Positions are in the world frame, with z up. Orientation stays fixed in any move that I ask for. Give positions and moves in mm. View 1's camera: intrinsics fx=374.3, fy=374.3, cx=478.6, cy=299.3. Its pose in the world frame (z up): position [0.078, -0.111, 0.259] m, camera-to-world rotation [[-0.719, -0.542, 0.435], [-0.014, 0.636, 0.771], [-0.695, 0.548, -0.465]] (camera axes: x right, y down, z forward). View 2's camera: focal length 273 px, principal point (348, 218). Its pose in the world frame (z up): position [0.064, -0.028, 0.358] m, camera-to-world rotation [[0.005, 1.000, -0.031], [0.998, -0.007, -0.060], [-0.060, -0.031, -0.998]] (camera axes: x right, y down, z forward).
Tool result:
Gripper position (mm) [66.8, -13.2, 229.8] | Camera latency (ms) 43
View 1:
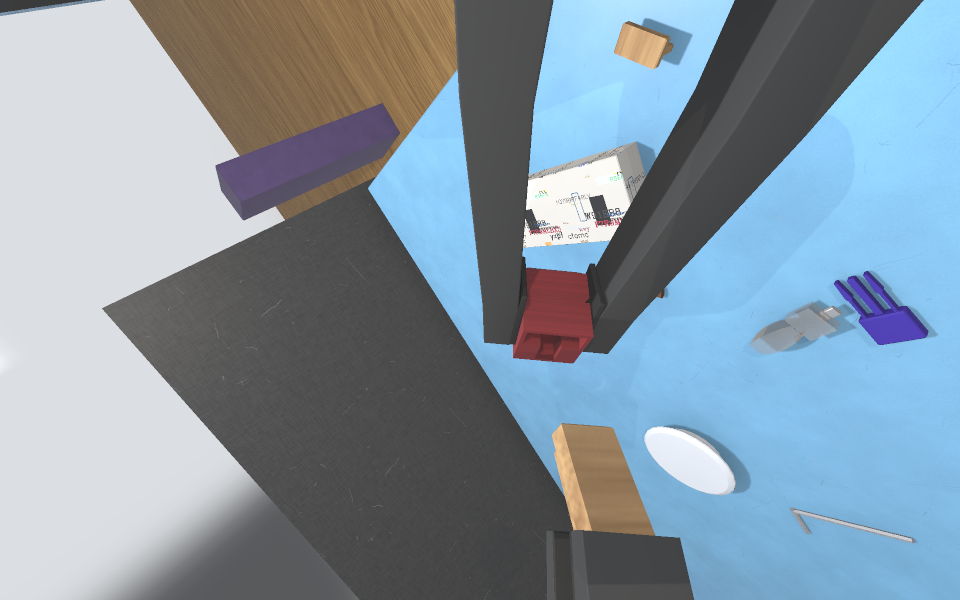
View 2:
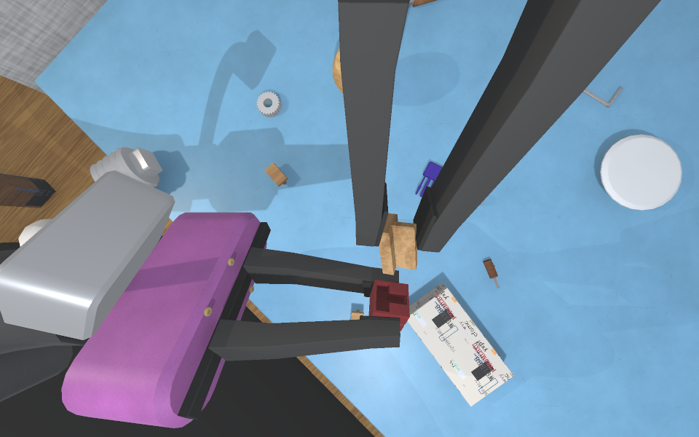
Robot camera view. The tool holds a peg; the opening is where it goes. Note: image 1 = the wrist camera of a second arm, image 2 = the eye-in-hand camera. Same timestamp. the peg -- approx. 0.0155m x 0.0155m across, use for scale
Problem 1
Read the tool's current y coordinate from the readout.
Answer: -13.2 mm
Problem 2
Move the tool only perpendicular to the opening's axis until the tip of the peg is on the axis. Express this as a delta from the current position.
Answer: [4.0, -0.3, 3.4]
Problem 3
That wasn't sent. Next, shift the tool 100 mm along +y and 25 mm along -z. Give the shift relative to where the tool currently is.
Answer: [0.0, 100.0, -25.0]
